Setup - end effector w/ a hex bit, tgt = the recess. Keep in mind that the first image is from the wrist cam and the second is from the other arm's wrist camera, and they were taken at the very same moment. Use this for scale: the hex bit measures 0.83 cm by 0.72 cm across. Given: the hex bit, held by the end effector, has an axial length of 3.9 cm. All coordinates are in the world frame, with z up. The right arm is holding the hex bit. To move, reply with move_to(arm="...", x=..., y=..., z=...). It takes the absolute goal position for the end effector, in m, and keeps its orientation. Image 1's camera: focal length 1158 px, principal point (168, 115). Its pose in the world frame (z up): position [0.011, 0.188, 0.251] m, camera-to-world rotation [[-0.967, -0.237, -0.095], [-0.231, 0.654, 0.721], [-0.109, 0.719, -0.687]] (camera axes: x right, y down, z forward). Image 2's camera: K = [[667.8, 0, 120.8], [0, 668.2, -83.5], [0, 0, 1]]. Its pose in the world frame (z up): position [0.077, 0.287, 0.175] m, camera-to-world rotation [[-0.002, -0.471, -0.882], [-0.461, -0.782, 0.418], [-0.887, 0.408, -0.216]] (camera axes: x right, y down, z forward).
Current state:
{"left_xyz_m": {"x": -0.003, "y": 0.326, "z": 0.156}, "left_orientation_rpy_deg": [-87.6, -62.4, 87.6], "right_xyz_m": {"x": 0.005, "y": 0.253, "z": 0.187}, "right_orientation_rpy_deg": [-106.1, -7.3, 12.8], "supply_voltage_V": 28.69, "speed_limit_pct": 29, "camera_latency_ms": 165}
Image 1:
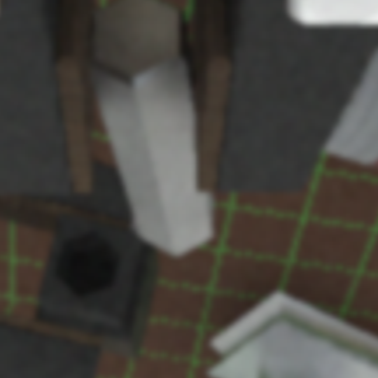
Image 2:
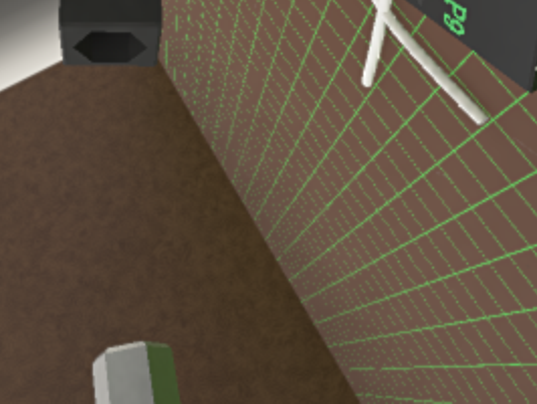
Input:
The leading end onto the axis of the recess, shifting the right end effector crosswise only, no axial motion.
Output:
move_to(arm="right", x=0.016, y=0.256, z=0.188)
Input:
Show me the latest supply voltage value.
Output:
28.69 V
